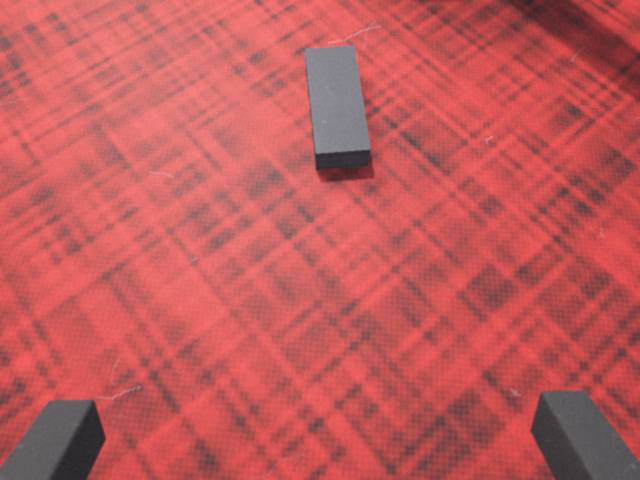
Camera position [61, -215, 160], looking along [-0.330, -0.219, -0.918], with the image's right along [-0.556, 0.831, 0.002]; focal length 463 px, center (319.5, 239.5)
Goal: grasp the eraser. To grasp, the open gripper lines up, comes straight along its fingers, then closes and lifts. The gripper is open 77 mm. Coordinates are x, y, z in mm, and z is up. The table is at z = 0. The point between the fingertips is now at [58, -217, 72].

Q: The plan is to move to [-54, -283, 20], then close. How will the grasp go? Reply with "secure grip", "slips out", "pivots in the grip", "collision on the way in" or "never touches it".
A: never touches it

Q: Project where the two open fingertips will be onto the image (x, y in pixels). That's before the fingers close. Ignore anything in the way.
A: [241, 71] and [437, 69]

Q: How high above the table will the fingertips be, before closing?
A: 20 mm
